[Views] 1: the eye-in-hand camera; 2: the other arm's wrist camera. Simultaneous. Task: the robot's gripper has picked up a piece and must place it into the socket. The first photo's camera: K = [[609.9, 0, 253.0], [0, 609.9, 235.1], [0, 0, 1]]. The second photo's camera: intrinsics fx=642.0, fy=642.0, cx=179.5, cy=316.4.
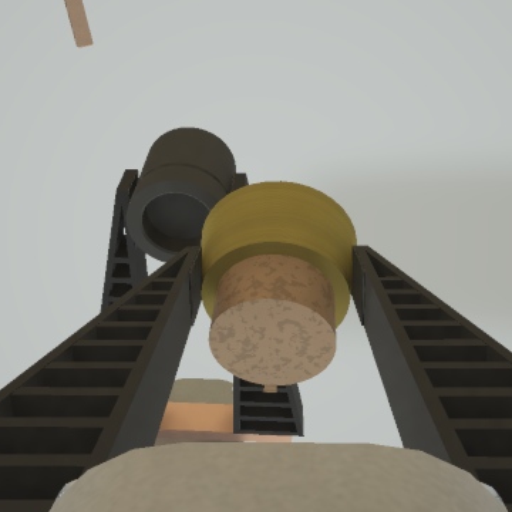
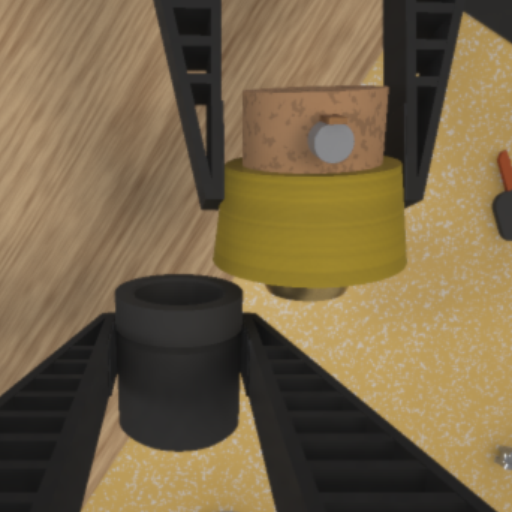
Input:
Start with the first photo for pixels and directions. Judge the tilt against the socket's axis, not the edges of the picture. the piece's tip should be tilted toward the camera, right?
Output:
no

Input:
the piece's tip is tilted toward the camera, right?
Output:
yes

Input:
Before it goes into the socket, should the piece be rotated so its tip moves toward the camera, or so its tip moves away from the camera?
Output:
It should be rotated so its tip moves away from the camera.

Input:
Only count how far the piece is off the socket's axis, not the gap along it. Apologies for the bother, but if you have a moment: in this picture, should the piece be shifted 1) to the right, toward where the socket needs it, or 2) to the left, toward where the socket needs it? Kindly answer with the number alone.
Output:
2

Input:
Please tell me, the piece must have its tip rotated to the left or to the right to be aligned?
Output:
To the left.

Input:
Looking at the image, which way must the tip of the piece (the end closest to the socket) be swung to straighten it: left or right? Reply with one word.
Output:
left

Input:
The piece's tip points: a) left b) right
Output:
b
